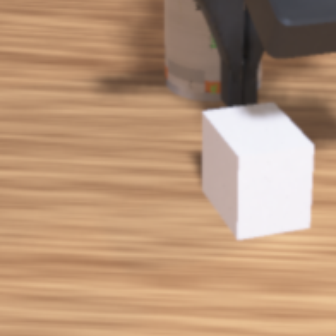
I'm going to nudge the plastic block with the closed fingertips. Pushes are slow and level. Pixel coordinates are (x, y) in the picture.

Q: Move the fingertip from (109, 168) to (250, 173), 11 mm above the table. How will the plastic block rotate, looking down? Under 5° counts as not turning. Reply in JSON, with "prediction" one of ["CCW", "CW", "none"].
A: {"prediction": "CW"}
